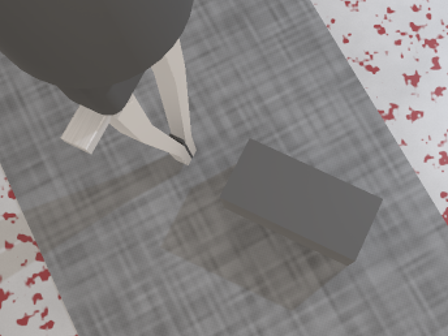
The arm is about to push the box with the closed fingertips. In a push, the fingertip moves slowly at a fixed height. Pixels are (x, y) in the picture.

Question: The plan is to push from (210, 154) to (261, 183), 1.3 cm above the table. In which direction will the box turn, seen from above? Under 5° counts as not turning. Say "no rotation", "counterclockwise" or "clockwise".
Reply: no rotation
